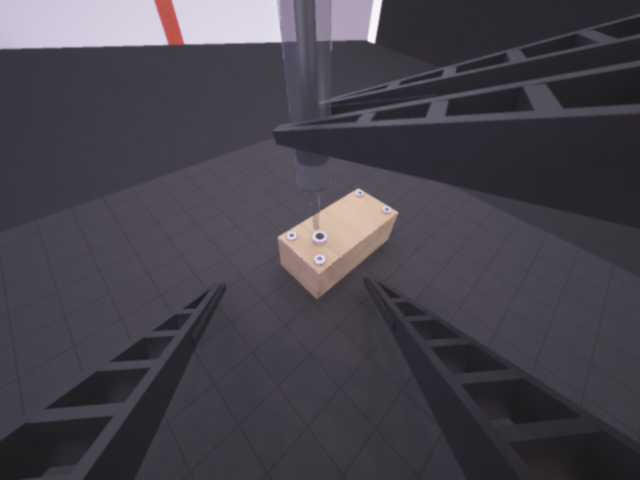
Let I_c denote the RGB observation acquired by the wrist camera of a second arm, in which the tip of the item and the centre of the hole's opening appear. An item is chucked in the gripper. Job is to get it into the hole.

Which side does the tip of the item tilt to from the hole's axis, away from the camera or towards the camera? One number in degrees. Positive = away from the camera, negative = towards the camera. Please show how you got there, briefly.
If it were straight, the item would be seen about 45° from end-on
It's seen about 46° from end-on
Its top leans 46 - 45 = 1° away from the camera, so its tip points towards the camera
=> -1

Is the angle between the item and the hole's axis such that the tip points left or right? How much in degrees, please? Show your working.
Tip at (316, 228)
50 mm back along its center line: (310, 113)
If it were straight, that would be at (322, 113)
The difference has a component of 12.6 px left
At about 3.22 px/mm, that's 12.6 / 3.22 = 3.9 mm
Its top leans asin(3.9 / 50) = 4° that way, so its tip points right
=> right, 4°

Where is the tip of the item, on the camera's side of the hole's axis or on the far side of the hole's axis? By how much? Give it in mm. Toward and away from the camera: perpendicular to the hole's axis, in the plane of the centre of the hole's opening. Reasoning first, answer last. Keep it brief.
Tip at (316, 228), hole at (319, 236)
Gap along the axis ≈ 16.2 mm
Pushed straight in, it lands at (315, 250)
Its miss has a component of 14.5 px towards the camera
Scale that way ≈ 1.42 px/mm
Offset = 14.5 / 1.42 = 10.2 mm
=> camera's side, 10.2 mm
